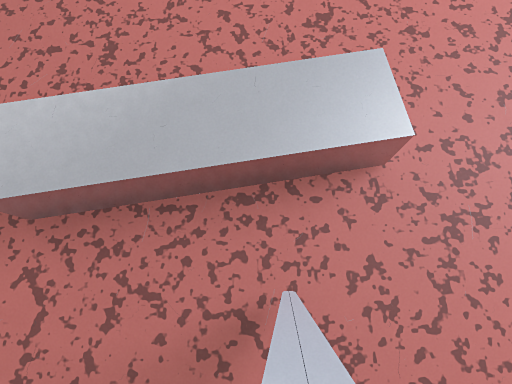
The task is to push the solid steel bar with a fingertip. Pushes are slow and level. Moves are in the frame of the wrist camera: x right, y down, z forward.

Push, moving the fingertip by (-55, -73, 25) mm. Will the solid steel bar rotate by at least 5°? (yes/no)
yes

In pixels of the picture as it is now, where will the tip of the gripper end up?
(172, 131)

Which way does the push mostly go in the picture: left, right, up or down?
up

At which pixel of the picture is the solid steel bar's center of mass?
(199, 137)

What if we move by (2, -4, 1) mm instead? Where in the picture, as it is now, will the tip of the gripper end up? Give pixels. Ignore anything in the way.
(292, 285)

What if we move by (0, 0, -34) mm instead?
(301, 338)
